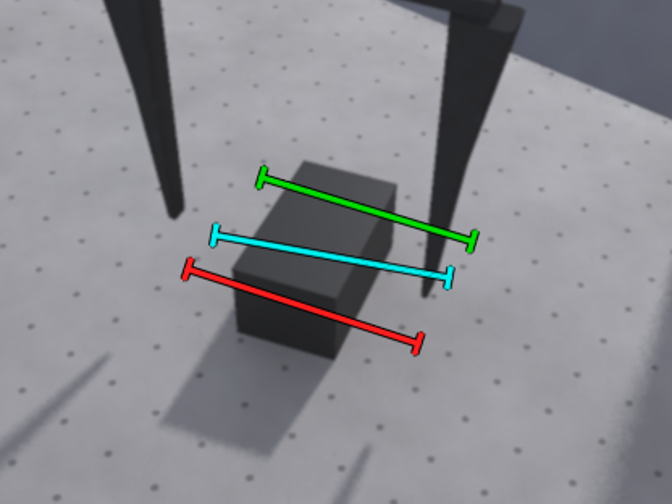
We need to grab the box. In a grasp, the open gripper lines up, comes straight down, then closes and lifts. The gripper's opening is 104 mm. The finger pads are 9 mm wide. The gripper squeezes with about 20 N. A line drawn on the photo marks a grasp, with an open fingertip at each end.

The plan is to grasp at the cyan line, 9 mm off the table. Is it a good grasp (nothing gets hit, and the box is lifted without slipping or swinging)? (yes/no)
yes
